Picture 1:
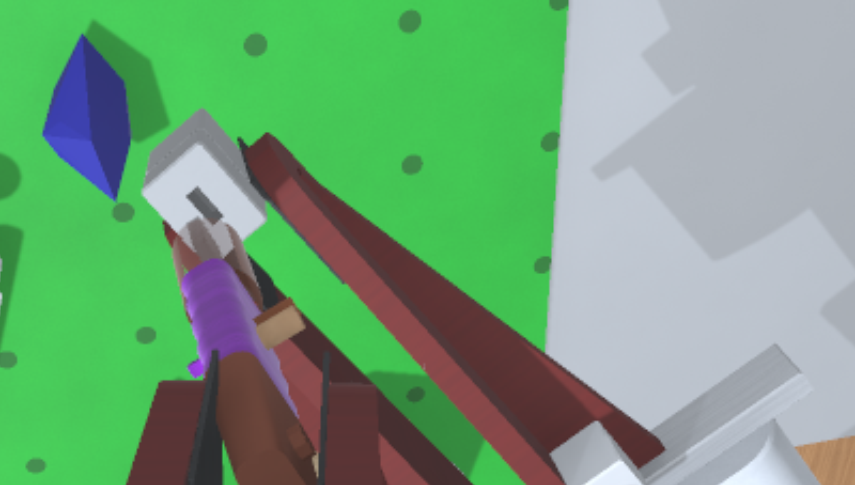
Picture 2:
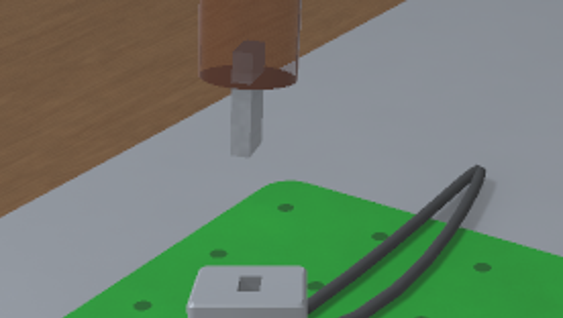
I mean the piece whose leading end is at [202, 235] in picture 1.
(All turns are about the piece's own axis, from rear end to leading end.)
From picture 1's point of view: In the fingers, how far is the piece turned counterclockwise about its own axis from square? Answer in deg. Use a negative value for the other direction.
+30

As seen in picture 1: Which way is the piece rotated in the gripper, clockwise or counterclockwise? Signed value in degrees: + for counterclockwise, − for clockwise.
+30

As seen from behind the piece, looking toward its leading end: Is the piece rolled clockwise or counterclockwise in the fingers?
Counterclockwise
